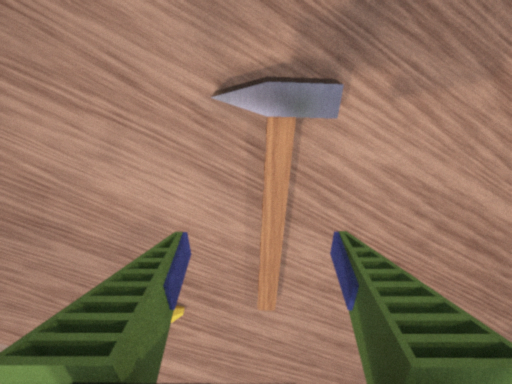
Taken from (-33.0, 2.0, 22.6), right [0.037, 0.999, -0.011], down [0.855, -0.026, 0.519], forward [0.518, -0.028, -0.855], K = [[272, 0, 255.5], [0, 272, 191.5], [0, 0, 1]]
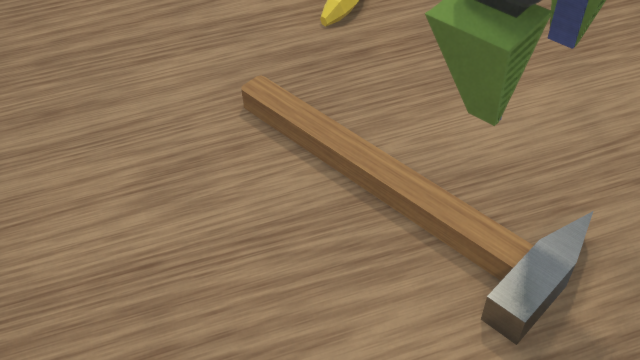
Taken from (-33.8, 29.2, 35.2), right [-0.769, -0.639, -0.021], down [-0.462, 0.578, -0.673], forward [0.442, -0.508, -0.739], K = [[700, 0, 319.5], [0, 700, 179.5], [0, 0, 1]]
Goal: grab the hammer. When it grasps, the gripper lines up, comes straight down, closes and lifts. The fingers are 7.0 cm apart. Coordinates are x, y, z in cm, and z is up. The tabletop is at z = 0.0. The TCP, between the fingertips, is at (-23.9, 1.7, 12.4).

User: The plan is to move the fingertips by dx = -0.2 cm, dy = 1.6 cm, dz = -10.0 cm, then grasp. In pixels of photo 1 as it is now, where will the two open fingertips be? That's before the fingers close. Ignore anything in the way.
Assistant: (235, 155) and (323, 155)

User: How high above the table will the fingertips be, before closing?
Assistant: 2.4 cm

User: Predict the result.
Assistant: The fingers miss it, and close on air.
